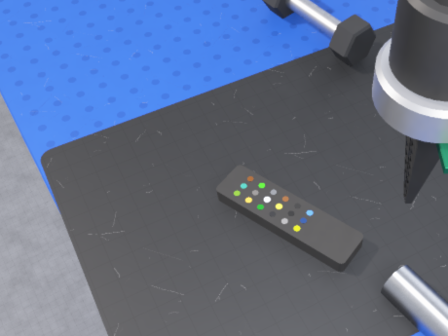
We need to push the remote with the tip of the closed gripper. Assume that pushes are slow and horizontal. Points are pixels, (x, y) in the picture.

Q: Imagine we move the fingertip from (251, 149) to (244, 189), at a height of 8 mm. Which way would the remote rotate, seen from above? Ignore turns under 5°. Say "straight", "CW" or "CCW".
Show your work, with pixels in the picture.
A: In the picture, it goes mostly down.
The center of mass is at (288, 216).
The push's line passes left of the center of mass.
Pushing down, left of the center of mass, turns it counterclockwise.
Answer: CCW
